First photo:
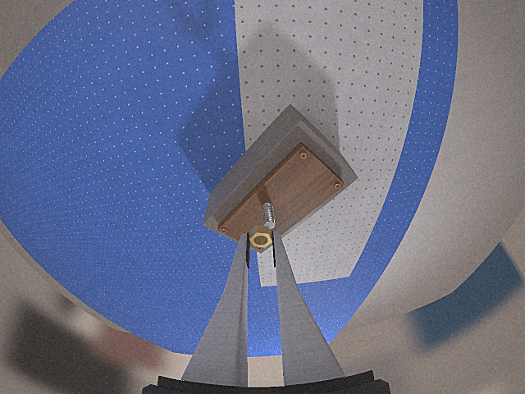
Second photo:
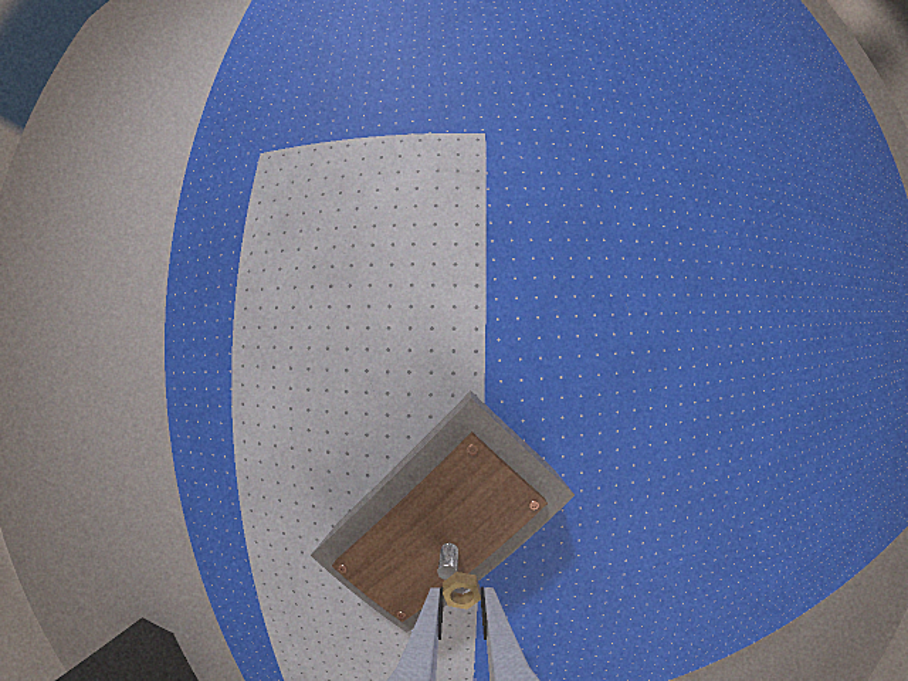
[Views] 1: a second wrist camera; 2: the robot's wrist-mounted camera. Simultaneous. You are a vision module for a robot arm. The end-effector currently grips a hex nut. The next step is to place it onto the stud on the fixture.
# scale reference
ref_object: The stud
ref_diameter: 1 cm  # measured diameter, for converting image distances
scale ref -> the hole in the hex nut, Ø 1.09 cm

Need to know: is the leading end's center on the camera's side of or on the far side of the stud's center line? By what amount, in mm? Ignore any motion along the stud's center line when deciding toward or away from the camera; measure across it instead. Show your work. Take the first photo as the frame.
The first photo: leading end at (260, 232), stud at (269, 225)
The second photo: leading end at (461, 585), stud at (447, 572)
Let g be the gap along the axis, d the offset away from the first photo's camera, and s the offset to the right in the first photo
s ≈ -7.4 mm
In the first photo it looks 4.9 mm out along the axis: 0.73 g + 0.68 d + 0.02 s = 4.9
In the second photo it looks 5.7 mm out along the axis: 0.55 g - 0.83 d + 0.07 s = 5.7
Solving: g = 8.6 mm, d = -1.8 mm
So: 1.8 mm to the camera's side
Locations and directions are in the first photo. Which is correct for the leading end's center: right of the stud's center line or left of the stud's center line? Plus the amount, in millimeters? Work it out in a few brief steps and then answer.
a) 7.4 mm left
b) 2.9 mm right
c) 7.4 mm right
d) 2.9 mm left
Leading end at (260, 232), stud at (269, 225)
Gap along the axis ≈ 8.6 mm
Pushed straight on, it lands at (260, 224)
Its miss has a component of 8.9 px left
Scale that way ≈ 1.2 px/mm
Offset = 8.9 / 1.2 = 7.4 mm
So: a
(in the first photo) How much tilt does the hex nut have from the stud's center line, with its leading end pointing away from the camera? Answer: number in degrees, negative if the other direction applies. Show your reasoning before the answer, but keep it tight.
Leading end at (260, 232)
10 mm back along its center line: (260, 241)
If it were straight, that would be at (261, 242)
The difference has a component of 0.5 px towards the camera
At about 0.81 px/mm, that's 0.5 / 0.81 = 0.6 mm
Its back end leans asin(0.6 / 10) = 3° that way, so its leading end points away from the camera
So: 3
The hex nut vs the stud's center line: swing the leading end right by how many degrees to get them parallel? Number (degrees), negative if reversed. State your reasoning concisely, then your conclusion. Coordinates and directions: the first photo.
Leading end at (260, 232)
10 mm back along its center line: (260, 241)
If it were straight, that would be at (261, 242)
The difference has a component of 0.3 px left
At about 1.3 px/mm, that's 0.3 / 1.3 = 0.2 mm
Its back end leans asin(0.2 / 10) = 1° that way, so its leading end points right
So: -1
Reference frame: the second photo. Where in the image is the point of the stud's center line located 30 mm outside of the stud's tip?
(443, 608)
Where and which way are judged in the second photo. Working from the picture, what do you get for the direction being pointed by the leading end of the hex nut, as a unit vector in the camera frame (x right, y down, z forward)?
[0.00, -0.01, 1.00]
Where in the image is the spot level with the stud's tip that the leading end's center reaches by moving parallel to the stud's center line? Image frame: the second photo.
(462, 575)
